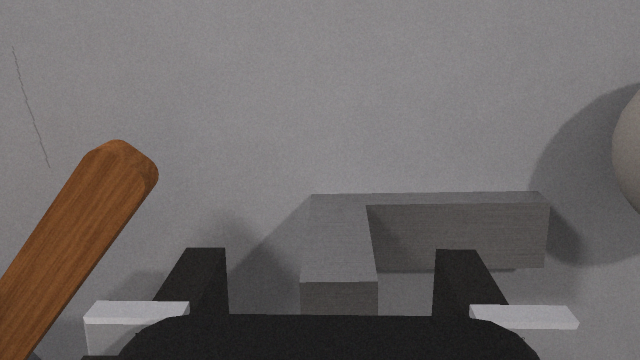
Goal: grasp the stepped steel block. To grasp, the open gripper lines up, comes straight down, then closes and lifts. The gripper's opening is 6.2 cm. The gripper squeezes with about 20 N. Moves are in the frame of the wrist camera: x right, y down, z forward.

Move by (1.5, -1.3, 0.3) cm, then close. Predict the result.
It's held firmly, and lifts cleanly.

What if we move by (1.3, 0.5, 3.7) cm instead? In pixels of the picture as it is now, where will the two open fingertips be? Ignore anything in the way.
(280, 276) and (447, 278)

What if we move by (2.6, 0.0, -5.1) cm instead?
(308, 330) and (614, 334)

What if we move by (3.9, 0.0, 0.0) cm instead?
(355, 283) and (562, 285)

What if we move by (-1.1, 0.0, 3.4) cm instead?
(212, 264) and (381, 265)
